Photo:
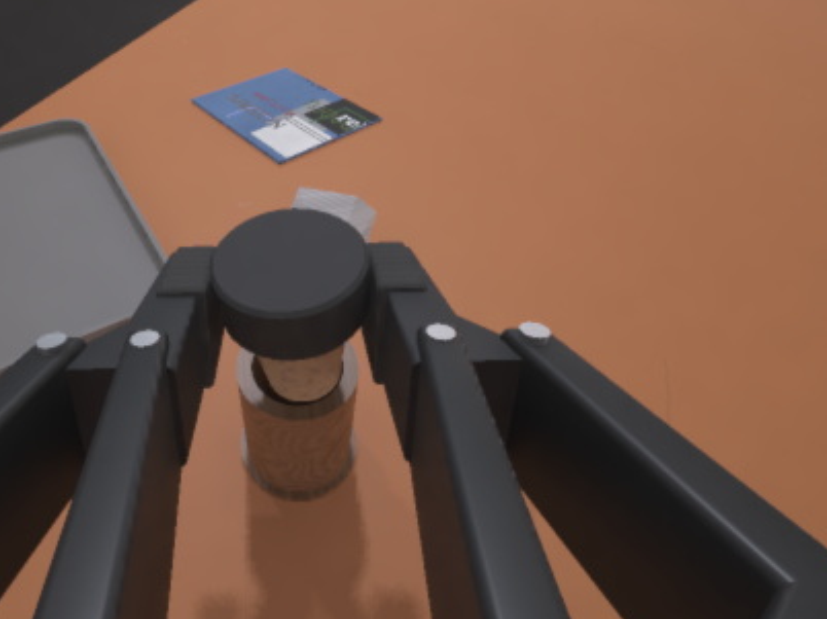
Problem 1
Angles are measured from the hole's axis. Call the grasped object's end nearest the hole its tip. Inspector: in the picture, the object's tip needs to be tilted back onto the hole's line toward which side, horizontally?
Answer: Left
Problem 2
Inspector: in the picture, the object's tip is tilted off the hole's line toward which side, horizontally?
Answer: Right
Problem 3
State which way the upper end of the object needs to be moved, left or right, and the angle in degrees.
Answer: Right, 5 degrees
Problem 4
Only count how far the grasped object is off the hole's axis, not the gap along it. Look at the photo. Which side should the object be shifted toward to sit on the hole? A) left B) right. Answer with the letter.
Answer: A
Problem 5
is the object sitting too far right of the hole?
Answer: yes
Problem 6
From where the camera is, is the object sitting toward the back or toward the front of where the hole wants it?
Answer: front
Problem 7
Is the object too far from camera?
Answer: No
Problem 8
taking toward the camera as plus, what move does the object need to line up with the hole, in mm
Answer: -4.1 mm
